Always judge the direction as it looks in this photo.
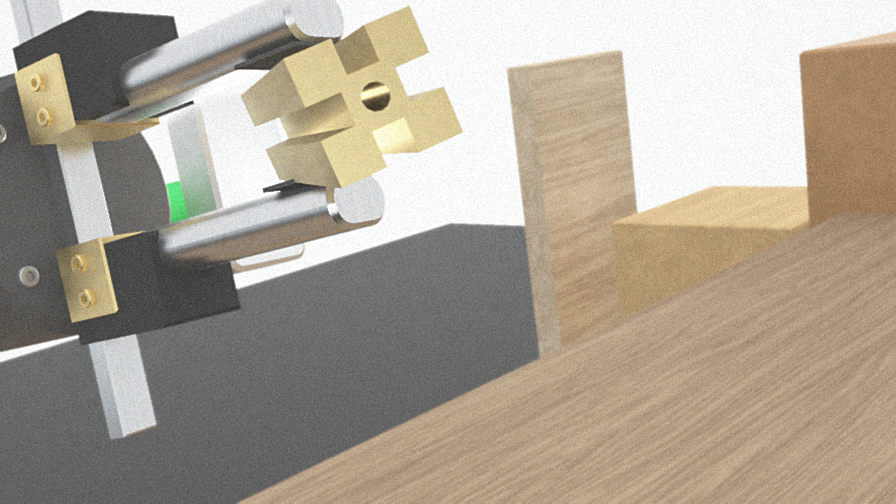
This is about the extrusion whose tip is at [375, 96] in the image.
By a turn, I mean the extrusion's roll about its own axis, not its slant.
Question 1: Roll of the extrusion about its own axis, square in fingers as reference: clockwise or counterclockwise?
Counterclockwise
